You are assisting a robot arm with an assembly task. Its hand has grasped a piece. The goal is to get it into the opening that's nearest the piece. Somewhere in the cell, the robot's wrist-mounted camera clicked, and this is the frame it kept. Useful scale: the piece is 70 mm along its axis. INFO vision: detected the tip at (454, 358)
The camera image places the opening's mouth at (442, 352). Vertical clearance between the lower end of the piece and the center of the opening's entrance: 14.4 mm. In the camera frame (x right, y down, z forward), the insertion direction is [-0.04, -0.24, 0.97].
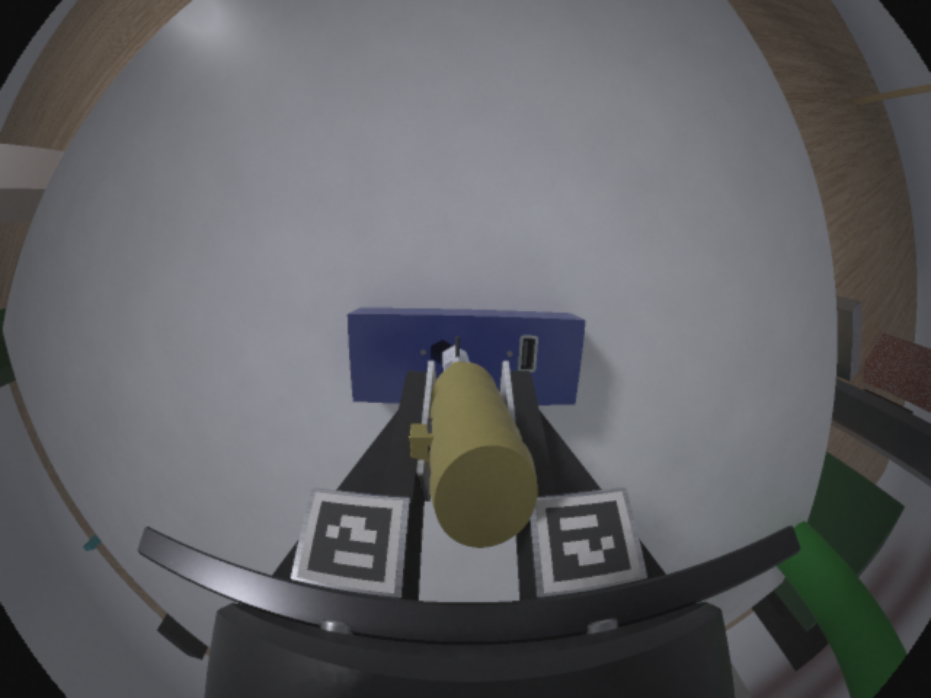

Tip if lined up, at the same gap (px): (440, 363)
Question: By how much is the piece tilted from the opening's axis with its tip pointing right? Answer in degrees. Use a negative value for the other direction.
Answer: -4
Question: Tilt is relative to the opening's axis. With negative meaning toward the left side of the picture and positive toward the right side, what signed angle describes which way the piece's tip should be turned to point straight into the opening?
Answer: +4°
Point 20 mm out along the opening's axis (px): (440, 369)
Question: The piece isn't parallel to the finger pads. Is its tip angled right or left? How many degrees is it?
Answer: 6° left
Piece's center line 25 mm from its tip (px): (460, 385)
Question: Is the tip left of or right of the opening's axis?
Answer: Right
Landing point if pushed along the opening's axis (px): (454, 347)
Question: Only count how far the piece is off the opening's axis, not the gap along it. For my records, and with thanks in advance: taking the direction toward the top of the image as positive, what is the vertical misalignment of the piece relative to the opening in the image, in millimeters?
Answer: +2 mm
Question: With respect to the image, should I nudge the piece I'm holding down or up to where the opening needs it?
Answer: down
